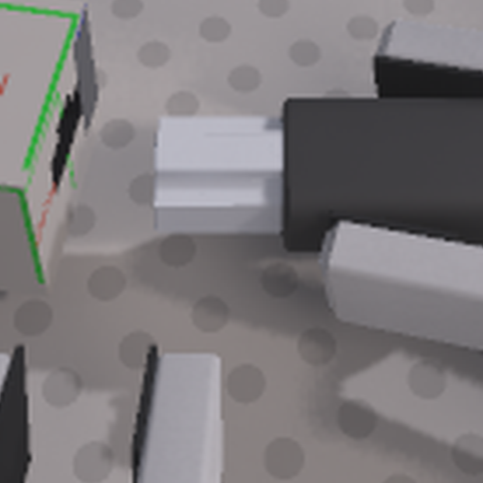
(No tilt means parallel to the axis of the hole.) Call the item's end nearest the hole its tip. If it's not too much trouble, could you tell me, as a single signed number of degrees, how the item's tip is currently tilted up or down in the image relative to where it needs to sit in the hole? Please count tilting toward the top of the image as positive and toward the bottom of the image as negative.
-8°
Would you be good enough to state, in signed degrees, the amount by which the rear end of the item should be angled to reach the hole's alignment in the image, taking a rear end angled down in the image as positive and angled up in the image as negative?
+8°
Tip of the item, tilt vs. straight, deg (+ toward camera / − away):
5°
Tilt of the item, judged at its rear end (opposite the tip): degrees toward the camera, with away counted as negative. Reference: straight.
-5°
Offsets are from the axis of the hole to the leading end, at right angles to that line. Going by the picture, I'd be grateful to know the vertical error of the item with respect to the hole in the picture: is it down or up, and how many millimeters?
Down, 2.8 mm
